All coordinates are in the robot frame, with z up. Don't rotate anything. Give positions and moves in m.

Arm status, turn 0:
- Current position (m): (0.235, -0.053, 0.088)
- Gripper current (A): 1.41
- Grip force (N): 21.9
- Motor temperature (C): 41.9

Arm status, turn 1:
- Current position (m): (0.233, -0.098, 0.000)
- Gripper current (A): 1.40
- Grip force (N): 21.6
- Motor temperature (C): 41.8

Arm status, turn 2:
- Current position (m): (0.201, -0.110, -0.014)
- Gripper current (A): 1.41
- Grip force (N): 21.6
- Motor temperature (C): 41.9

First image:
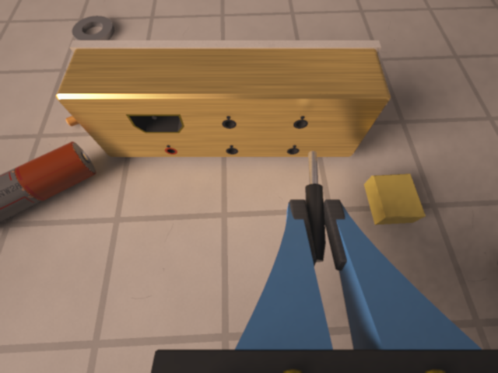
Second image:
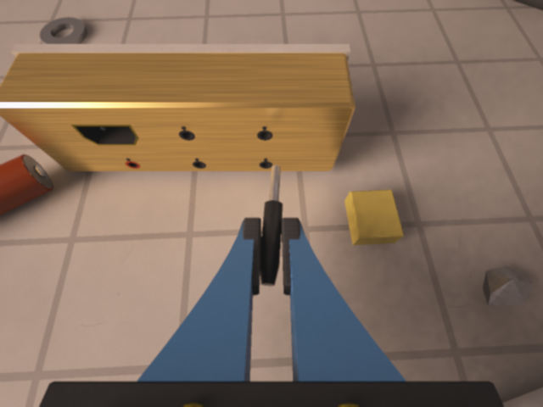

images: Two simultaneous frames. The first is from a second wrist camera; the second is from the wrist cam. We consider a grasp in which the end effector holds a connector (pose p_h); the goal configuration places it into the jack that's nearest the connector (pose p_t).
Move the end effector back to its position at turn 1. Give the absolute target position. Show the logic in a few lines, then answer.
Now at (0.201, -0.110, -0.014)
Move by (0.032, 0.012, 0.014)
x: 0.201 + 0.032 = 0.233
y: -0.110 + 0.012 = -0.098
z: -0.014 + 0.014 = 0.000
So: (0.233, -0.098, 0.000)
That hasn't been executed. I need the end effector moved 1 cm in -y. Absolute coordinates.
(0.201, -0.120, -0.014)
